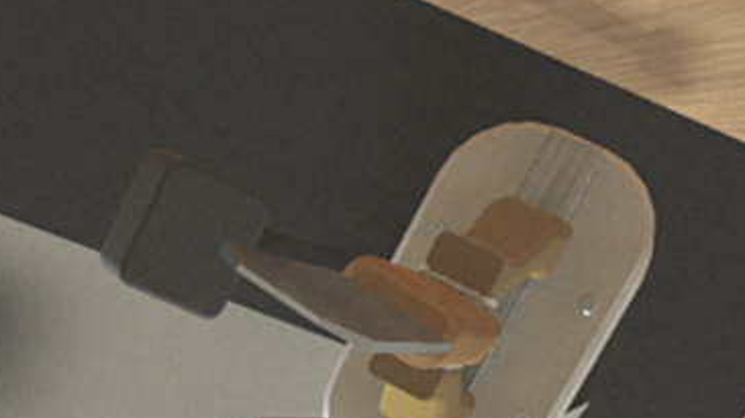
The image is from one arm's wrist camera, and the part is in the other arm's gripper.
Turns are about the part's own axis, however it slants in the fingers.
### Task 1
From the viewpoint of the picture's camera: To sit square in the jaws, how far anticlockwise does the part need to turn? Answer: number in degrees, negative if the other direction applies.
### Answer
6

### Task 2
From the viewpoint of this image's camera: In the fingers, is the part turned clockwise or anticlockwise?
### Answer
Clockwise
